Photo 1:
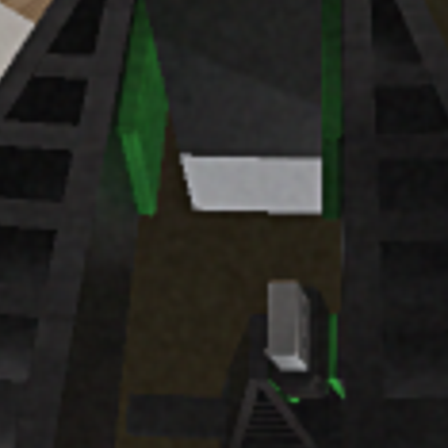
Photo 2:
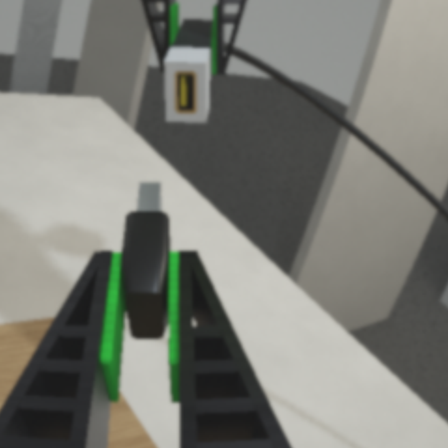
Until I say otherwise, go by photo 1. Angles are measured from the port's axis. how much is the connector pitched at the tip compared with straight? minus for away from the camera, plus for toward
+2°
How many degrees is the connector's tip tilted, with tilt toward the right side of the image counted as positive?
-8°
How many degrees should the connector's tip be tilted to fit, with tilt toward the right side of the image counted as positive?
8°
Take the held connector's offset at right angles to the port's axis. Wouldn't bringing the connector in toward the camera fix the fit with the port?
No
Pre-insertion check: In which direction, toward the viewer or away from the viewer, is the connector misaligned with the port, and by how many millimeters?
Toward the viewer, 2.3 mm
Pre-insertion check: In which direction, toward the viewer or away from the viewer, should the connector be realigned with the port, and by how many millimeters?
Away from the viewer, 2.3 mm
